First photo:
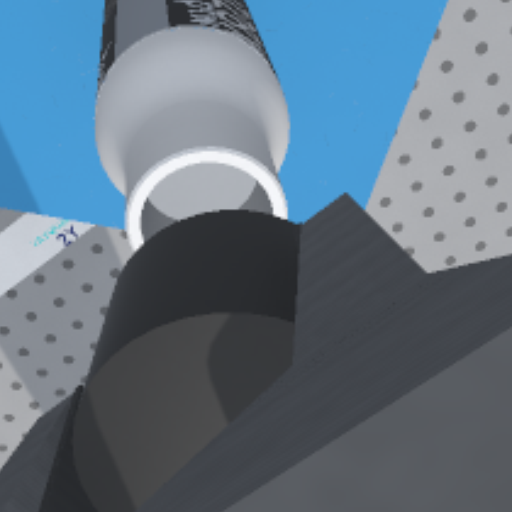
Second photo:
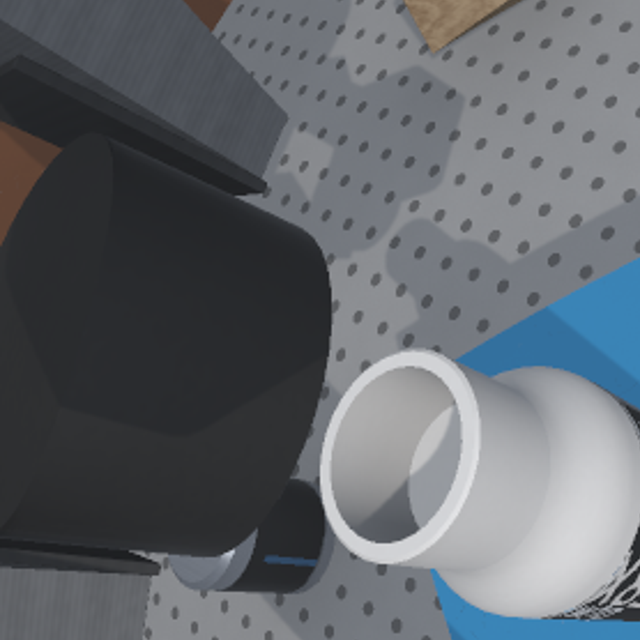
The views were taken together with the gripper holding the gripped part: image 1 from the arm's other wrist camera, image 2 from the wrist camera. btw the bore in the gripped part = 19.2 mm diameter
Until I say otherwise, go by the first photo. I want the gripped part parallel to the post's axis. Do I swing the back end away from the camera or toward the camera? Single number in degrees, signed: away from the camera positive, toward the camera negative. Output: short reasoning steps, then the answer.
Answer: If it were straight, the gripped part would be seen about 38° from end-on
It's seen about 30° from end-on
Its back end leans 38 - 30 = 8° toward the camera, so its leading end points away from the camera
Answer: 8

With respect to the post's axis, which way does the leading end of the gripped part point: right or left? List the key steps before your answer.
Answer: Leading end at [234, 324]
10 mm back along its center line: [233, 387]
If it were straight, that would be at [247, 399]
The difference has a component of 11.8 px left
At about 12.57 px/mm, that's 11.8 / 12.57 = 0.9 mm
Its back end leans asin(0.9 / 10) = 5° that way, so its leading end points right
Answer: right

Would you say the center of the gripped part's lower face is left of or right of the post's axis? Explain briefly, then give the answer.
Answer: Leading end at [234, 324], post at [207, 222]
Gap along the axis ≈ 20.6 mm
Pushed straight on, it lands at [214, 212]
Its miss has a component of 8.8 px right
Scale that way ≈ 8.99 px/mm
Offset = 8.8 / 8.99 = 1.0 mm
Answer: right

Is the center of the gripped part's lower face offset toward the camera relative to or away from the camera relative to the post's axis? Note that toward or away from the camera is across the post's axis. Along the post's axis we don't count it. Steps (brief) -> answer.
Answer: The first photo: leading end at [234, 324], post at [207, 222]
The second photo: leading end at [234, 387], post at [393, 453]
Let g be the gap along the axis, d the offset away from the first photo's camera, and s the offset to the right in the first photo
s ≈ 1.0 mm
In the first photo it looks 9.4 mm out along the axis: 0.5 g + 0.86 d - 0.01 s = 9.4
In the second photo it looks 13.2 mm out along the axis: 0.62 g - 0.69 d - 0.38 s = 13.2
Solving: g = 20.7 mm, d = -1.1 mm
Answer: toward
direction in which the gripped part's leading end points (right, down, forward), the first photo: [0.01, -0.44, 0.90]
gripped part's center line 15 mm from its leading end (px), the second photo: [60, 340]
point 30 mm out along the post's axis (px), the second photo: [138, 383]
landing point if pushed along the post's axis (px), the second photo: [393, 436]
